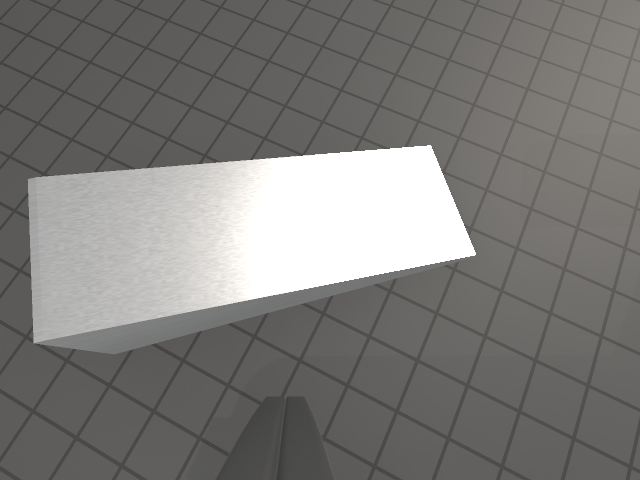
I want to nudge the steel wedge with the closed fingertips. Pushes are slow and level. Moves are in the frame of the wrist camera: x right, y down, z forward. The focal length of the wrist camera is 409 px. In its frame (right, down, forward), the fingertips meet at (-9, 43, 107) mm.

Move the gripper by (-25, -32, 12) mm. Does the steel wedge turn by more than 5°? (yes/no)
yes
